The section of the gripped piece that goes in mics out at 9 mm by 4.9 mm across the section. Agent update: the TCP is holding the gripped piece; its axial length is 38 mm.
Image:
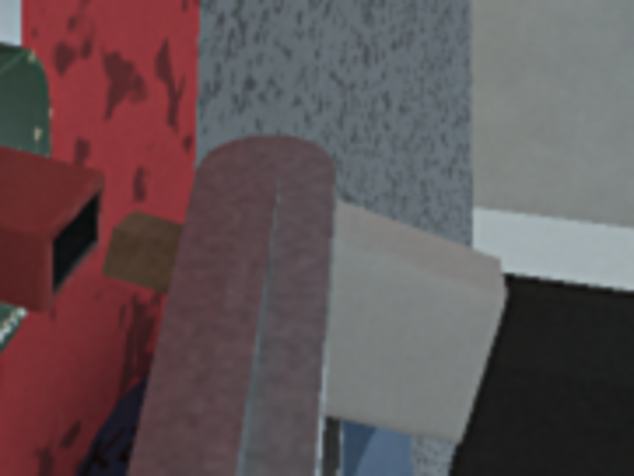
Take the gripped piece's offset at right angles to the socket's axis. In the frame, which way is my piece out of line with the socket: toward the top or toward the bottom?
top
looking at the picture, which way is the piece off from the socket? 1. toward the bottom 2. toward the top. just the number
2
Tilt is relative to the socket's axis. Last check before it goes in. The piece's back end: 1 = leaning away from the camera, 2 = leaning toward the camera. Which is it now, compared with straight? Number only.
1
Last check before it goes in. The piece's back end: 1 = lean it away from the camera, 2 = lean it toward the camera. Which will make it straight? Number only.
2
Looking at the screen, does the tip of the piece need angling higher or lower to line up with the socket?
Lower
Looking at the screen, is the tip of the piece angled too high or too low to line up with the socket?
Too high
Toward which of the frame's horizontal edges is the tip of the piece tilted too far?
Toward the top edge
